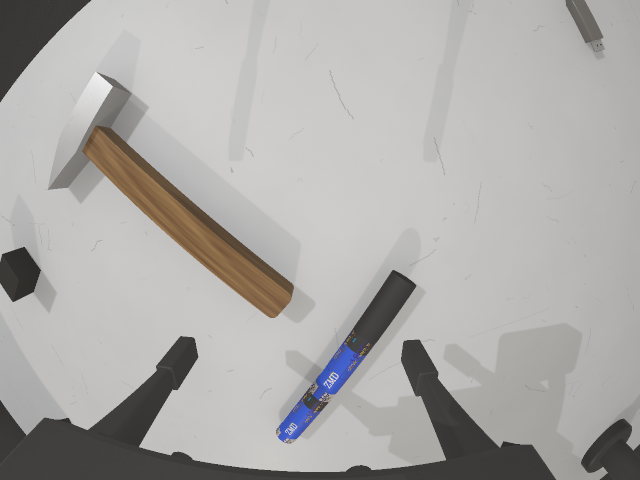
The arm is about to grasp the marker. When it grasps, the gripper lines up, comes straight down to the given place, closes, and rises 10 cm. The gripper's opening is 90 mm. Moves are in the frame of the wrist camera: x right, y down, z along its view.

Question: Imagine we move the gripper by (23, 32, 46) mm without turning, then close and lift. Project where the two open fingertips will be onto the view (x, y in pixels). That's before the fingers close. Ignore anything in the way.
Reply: (267, 374) and (415, 371)

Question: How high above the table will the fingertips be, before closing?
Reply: 14 mm

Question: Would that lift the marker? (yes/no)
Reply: no

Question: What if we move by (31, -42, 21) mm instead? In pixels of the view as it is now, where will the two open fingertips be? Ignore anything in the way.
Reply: (269, 253) and (451, 252)

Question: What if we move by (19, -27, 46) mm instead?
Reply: (257, 276) and (415, 276)

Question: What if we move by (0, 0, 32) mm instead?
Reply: (219, 328) and (386, 330)

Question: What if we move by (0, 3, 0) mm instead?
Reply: (197, 353) and (401, 357)
